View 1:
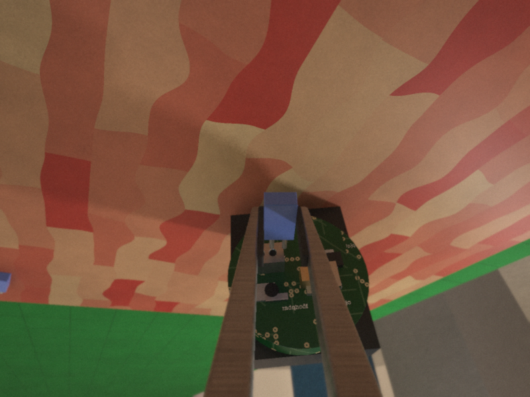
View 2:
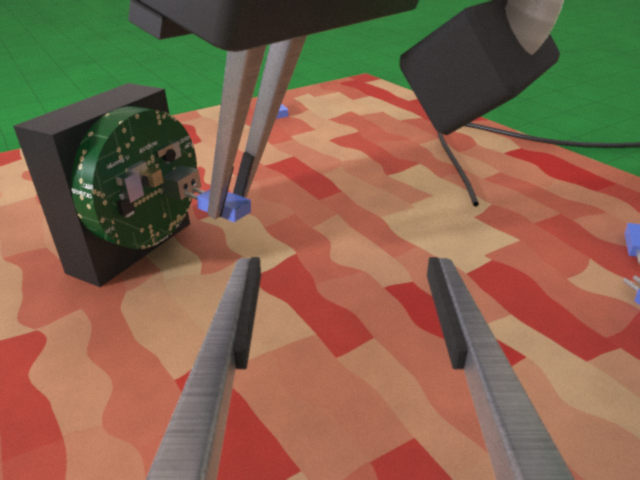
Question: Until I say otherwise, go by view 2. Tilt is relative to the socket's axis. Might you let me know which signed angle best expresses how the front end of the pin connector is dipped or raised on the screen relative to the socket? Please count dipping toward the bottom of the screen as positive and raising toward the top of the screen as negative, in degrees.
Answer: -5°

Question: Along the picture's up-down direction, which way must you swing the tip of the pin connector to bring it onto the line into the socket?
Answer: Downward

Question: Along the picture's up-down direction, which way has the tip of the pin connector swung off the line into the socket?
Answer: Upward

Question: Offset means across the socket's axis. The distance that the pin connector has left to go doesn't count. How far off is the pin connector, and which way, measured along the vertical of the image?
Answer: 3.0 mm toward the bottom

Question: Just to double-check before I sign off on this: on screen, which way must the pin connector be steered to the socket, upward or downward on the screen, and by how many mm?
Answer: Upward, 3.0 mm

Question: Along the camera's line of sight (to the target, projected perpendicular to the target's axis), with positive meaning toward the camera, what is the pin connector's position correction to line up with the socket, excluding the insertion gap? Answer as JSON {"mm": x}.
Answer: {"mm": -3.7}

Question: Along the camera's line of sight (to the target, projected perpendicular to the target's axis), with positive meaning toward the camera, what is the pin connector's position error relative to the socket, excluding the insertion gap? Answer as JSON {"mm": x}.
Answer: {"mm": 3.7}
